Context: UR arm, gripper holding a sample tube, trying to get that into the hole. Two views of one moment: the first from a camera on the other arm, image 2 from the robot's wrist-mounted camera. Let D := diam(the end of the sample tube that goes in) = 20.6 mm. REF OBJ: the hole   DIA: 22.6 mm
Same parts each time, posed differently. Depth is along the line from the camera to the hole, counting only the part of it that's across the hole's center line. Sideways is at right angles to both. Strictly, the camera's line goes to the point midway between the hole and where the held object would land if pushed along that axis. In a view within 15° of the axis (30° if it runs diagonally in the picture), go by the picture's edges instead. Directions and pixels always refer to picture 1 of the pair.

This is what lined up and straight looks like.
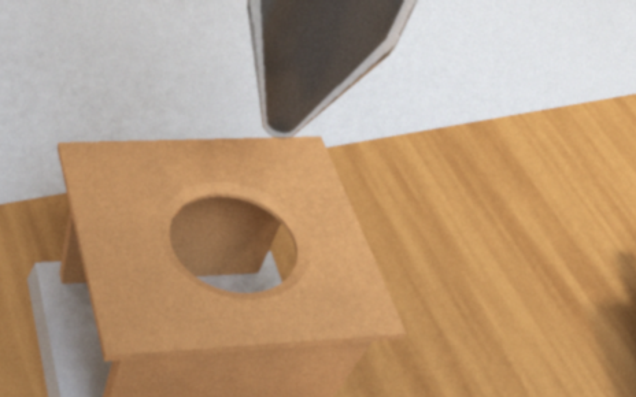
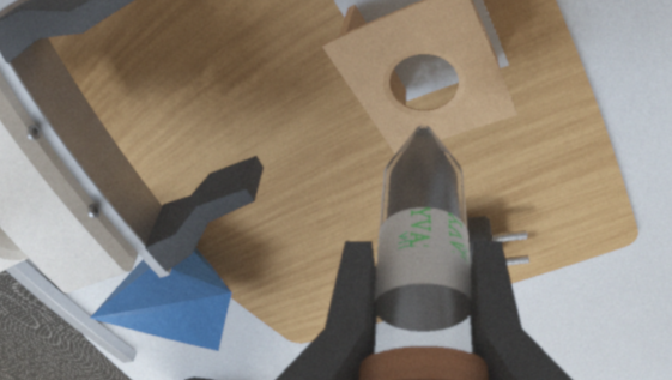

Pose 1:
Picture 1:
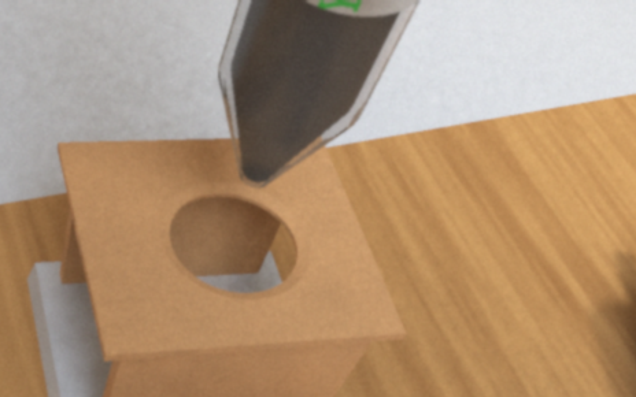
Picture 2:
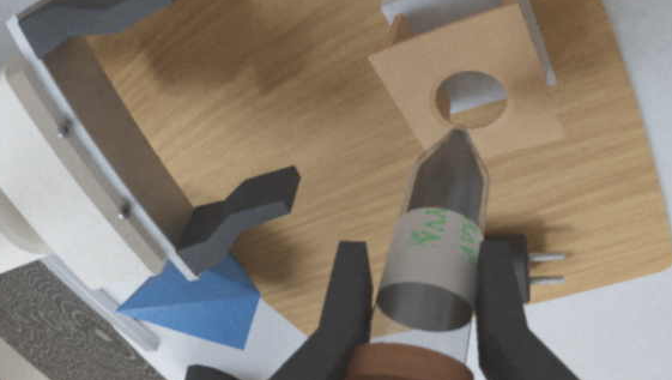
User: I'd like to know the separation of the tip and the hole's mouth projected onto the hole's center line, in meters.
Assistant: 0.0171

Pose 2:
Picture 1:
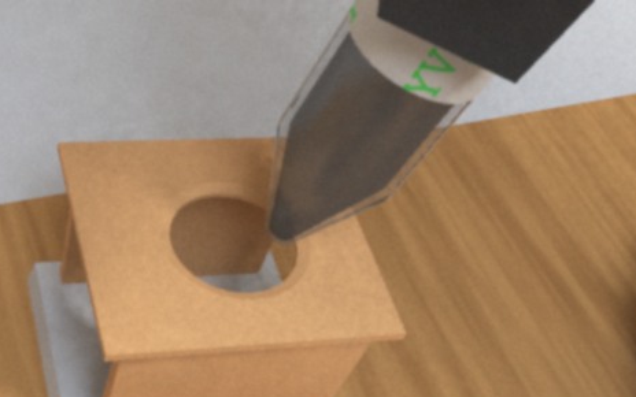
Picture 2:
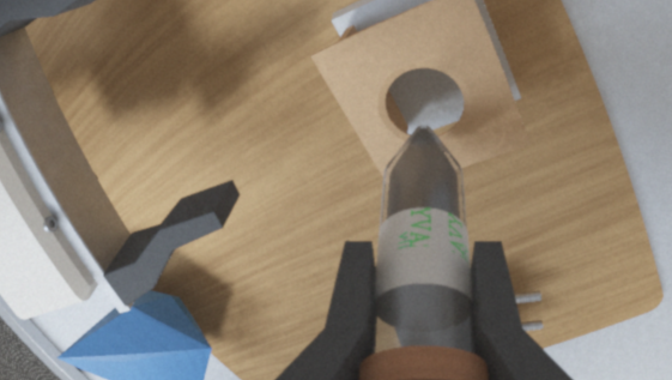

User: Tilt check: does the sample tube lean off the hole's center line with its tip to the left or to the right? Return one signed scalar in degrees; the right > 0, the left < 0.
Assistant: -9.7

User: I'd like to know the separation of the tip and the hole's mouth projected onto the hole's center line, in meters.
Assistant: 0.0038

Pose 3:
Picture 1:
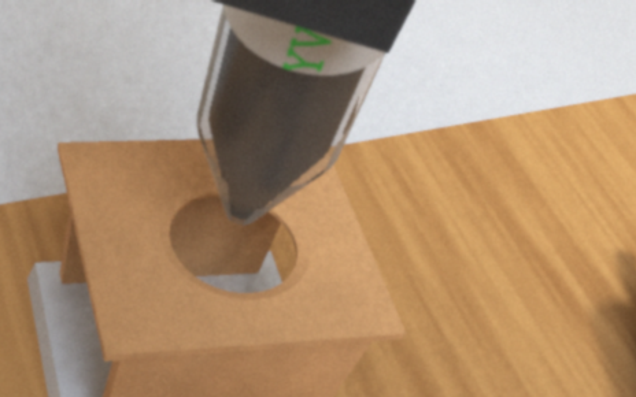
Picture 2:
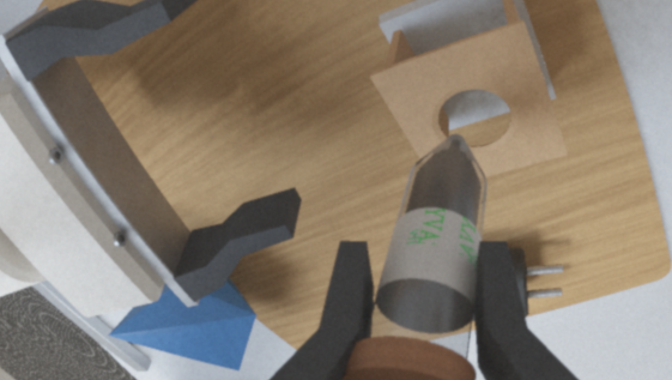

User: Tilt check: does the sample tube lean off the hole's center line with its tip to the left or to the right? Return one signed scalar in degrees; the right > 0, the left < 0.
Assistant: 1.6

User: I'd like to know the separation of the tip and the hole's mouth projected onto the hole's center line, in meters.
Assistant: 0.0116

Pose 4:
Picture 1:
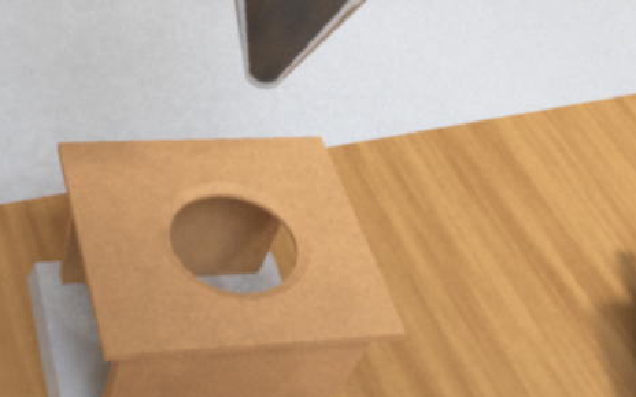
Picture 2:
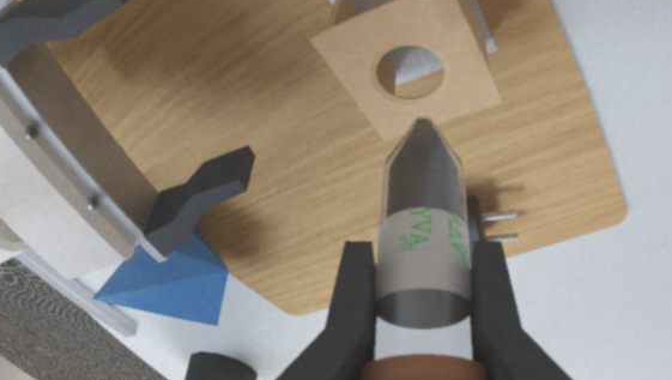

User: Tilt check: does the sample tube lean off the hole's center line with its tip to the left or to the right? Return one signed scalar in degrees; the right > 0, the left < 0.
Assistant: 0.0

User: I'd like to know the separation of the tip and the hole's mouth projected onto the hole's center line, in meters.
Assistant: 0.0283
